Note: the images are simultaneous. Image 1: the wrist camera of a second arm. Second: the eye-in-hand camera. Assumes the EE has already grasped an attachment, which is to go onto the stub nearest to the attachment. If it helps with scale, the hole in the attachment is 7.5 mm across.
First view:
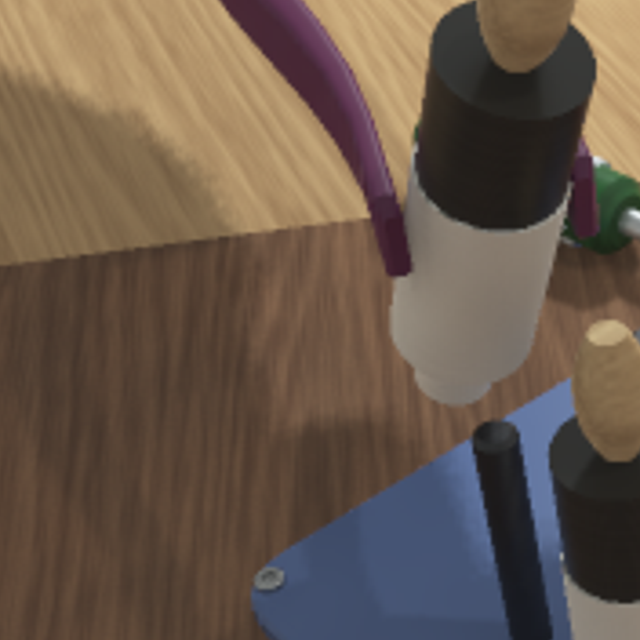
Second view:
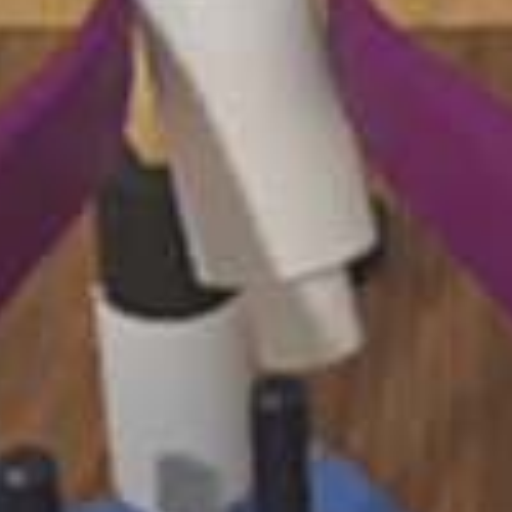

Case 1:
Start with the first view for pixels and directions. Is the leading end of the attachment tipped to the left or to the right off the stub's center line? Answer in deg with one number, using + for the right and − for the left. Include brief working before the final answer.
Leading end at (453, 373)
50 mm back along its center line: (498, 142)
If it were straight, that would be at (392, 68)
The difference has a component of 89.0 px to the right
At about 8.42 px/mm, that's 89.0 / 8.42 = 10.6 mm
Its top leans asin(10.6 / 50) = 12° that way, so its leading end points to the left
Answer: -12
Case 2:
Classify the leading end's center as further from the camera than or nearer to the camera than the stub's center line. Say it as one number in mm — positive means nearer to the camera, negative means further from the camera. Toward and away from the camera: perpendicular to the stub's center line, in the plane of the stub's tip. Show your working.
The first view: leading end at (453, 373), stub at (494, 431)
The second view: leading end at (312, 353), stub at (277, 384)
Let g be the gap along the axis, d the offset away from the first view's camera, and s the offset to the right in the first view
s ≈ -4.1 mm
In the first view it looks 9.2 mm out along the axis: 0.74 g + 0.68 d + 0.01 s = 9.2
In the second view it looks 3.4 mm out along the axis: 0.81 g - 0.59 d + 0.04 s = 3.4
Solving: g = 8.0 mm, d = 4.9 mm
Answer: -4.9
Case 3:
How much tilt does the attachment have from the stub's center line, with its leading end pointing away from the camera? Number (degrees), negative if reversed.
17
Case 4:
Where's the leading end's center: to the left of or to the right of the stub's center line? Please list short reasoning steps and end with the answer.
Leading end at (453, 373), stub at (494, 431)
Gap along the axis ≈ 8.0 mm
Pushed straight on, it lands at (461, 414)
Its miss has a component of 28.4 px to the left
Scale that way ≈ 6.97 px/mm
Offset = 28.4 / 6.97 = 4.1 mm
Answer: Left
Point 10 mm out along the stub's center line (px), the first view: (484, 380)
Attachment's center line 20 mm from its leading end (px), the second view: (269, 183)
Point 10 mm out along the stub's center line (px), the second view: (275, 315)
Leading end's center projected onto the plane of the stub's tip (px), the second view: (313, 409)
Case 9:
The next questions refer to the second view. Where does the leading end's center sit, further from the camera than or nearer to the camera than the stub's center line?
Nearer
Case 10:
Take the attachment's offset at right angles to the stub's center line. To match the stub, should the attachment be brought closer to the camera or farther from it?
Farther
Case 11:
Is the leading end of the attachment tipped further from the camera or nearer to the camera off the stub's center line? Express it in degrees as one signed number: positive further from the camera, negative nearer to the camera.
-18
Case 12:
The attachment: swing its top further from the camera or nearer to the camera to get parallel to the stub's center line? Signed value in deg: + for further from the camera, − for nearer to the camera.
-18
